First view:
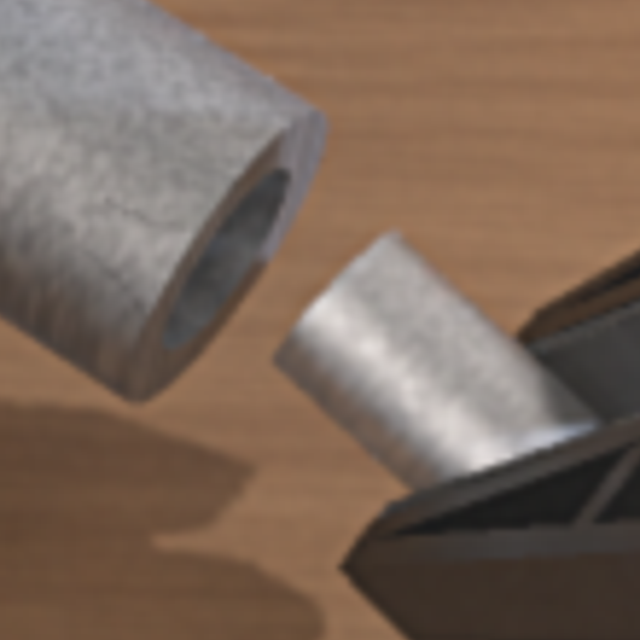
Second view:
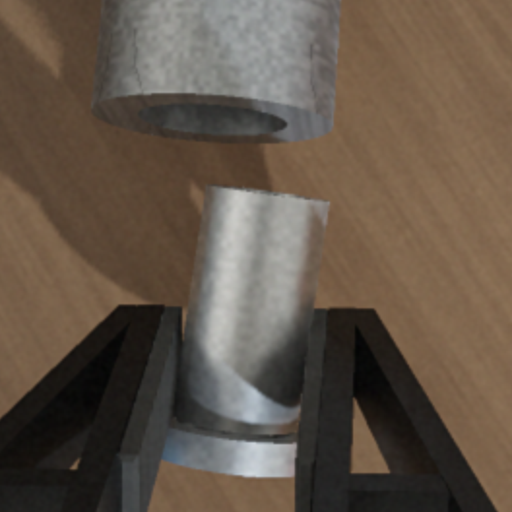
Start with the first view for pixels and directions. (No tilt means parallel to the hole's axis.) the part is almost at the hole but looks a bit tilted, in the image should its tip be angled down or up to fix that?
its tip should be angled down.
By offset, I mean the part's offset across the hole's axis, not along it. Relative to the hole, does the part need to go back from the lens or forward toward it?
Forward toward the lens, 5 mm.
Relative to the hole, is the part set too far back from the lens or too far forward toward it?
Too far back from the lens, 5 mm.
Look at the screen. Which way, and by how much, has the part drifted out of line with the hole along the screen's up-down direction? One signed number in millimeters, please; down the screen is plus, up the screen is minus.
-1 mm
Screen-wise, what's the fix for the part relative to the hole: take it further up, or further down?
Take it further down on the screen.
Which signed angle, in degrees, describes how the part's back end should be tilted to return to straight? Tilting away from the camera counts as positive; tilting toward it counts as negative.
-6°
